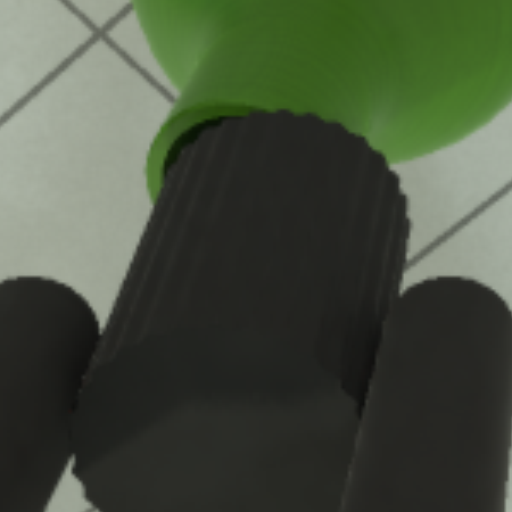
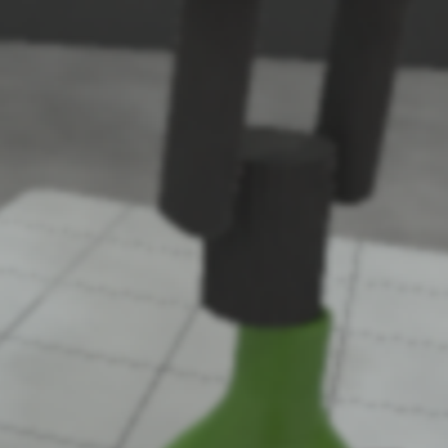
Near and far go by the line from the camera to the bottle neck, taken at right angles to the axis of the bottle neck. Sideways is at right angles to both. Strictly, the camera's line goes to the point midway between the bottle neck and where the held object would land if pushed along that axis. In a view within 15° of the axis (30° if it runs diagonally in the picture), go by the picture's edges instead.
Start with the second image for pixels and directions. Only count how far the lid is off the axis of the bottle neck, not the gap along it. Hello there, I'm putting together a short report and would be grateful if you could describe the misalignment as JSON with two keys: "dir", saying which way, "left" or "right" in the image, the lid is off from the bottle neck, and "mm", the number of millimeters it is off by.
{"dir": "left", "mm": 4.6}
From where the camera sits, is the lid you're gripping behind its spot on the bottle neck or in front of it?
In front
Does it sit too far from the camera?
No.
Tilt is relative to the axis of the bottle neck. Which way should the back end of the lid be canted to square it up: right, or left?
It should be canted right.
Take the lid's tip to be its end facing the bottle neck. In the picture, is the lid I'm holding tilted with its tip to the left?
No
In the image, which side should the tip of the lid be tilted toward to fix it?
Left
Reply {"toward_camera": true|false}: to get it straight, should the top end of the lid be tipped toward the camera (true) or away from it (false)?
{"toward_camera": false}
